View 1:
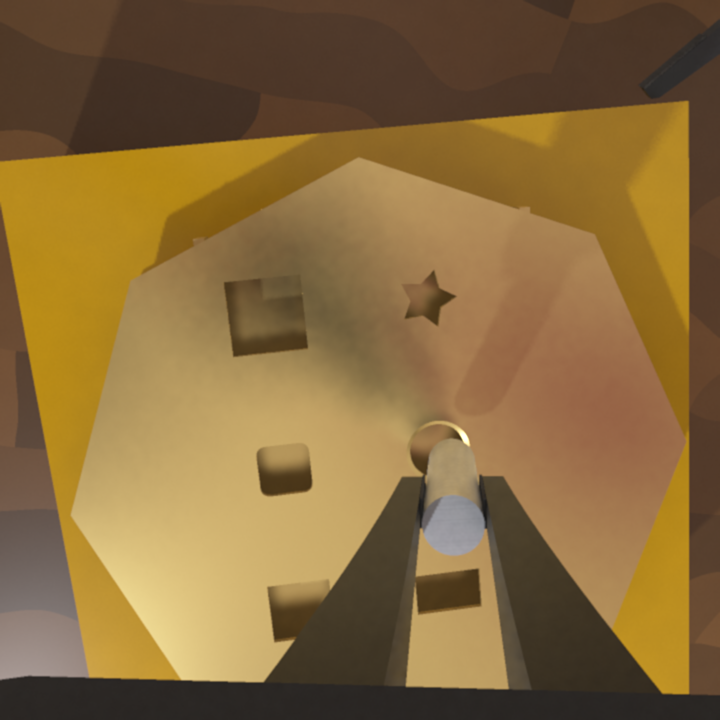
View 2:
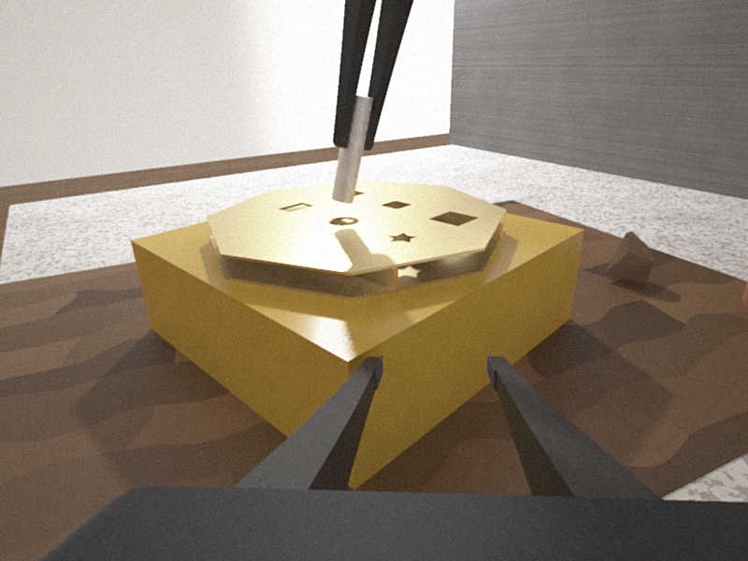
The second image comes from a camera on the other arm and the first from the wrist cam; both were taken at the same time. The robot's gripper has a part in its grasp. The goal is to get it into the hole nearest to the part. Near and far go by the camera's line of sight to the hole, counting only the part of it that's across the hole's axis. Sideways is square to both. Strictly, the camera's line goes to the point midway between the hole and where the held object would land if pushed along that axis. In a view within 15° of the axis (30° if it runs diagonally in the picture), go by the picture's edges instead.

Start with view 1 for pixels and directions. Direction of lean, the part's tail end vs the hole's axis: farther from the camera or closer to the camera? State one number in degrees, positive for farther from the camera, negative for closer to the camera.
-11
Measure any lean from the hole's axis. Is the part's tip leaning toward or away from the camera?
It's leaning away from the camera.
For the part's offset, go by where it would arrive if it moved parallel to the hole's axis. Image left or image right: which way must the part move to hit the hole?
Image left
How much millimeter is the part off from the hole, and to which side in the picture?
2.0 mm to the right
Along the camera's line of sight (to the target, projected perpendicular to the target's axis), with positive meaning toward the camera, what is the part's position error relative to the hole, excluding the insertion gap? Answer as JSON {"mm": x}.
{"mm": 0.6}
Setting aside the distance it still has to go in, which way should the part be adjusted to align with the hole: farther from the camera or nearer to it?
Farther
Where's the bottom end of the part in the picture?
(451, 461)
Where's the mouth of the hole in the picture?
(438, 451)
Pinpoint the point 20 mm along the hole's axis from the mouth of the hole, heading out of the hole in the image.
(452, 474)
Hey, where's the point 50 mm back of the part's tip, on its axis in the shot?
(453, 513)
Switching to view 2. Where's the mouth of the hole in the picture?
(343, 221)
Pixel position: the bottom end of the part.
(342, 200)
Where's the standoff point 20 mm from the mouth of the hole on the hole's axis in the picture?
(342, 187)
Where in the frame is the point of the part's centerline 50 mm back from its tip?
(358, 111)
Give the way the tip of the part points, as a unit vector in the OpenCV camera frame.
[-0.20, 0.91, 0.35]
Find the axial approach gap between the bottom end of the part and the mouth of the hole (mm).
13.1 mm
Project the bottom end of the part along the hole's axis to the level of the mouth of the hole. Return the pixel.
(343, 222)
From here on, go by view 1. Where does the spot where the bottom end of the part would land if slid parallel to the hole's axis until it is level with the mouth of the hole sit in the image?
(442, 446)
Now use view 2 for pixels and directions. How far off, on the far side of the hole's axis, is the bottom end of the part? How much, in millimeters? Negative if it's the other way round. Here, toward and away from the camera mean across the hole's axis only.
-2.0
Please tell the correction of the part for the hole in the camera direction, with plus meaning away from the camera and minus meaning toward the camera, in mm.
+2.0 mm
